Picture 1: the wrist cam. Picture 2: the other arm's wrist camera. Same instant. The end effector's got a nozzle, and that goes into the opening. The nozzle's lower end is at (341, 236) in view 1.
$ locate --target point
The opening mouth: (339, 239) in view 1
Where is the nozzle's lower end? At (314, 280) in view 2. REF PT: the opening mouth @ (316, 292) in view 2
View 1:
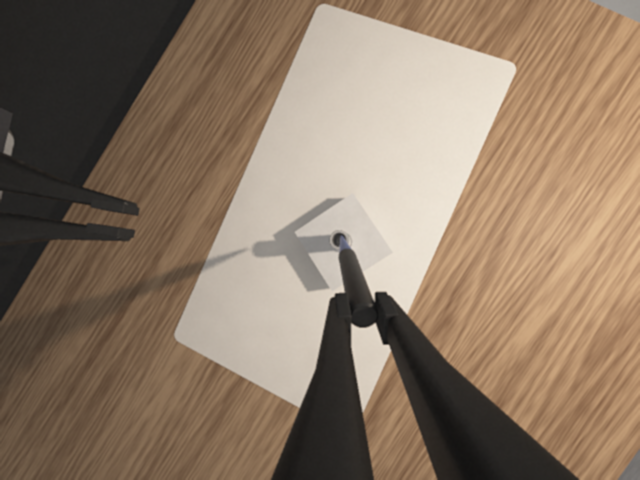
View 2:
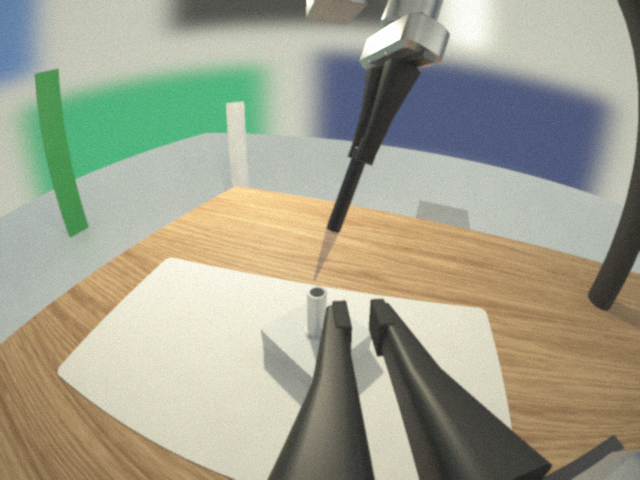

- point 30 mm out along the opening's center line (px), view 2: (317, 265)
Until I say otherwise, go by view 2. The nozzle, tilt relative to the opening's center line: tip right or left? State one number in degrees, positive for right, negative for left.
-18
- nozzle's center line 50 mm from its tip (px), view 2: (333, 229)
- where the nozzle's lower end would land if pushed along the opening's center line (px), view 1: (342, 237)
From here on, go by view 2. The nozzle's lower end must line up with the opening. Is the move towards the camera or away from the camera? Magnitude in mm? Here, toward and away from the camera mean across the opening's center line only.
towards, 2.5 mm
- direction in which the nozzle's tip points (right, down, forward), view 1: [-0.03, -0.30, 0.95]
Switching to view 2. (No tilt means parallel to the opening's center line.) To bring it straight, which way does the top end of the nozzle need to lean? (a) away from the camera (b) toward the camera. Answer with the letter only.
b
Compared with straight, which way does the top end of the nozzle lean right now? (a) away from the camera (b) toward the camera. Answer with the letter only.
a
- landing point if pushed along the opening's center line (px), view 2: (314, 290)
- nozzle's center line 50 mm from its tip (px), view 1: (347, 256)
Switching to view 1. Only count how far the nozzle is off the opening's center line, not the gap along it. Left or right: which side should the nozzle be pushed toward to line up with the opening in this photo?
left
